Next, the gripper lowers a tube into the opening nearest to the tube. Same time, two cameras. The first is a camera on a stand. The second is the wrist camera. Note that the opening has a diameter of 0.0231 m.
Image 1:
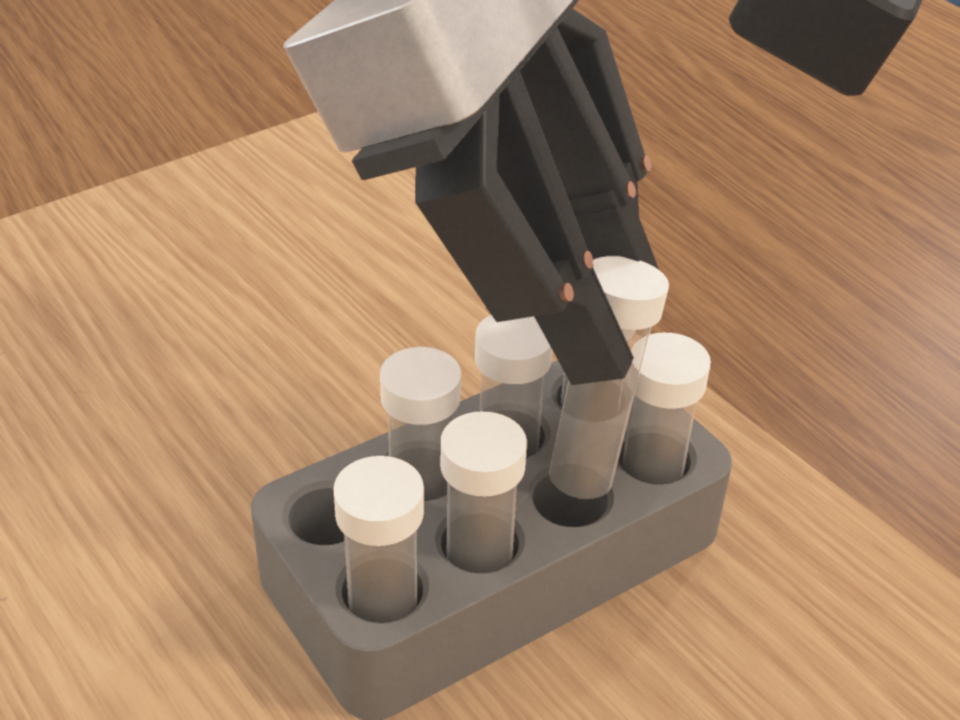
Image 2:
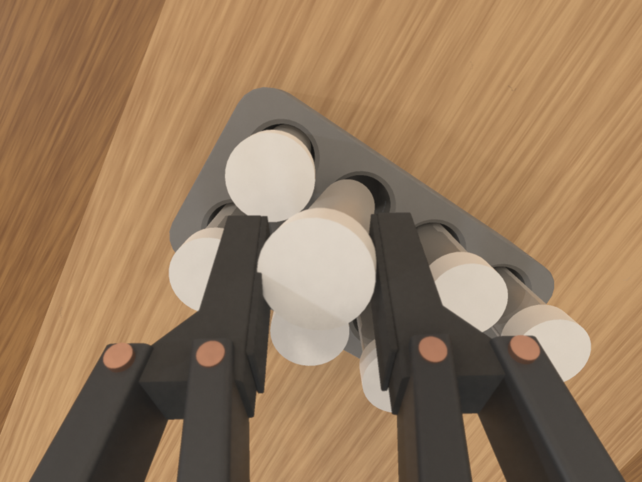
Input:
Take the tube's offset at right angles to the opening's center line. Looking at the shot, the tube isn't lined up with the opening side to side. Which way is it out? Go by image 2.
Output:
Left

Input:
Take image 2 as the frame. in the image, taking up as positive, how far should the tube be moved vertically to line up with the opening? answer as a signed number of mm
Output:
-1 mm

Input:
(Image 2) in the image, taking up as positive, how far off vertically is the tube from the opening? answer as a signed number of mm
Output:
+1 mm

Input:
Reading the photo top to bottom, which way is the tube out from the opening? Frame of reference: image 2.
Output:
Toward the top

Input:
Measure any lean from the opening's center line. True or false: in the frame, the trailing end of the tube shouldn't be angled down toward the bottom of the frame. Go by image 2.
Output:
False

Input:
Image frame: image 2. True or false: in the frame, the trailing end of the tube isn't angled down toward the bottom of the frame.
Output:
True

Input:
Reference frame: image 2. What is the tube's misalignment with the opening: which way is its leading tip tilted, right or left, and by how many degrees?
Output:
Right, 9 degrees

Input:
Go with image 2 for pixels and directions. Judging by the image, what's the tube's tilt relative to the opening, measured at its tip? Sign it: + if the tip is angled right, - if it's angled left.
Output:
9°
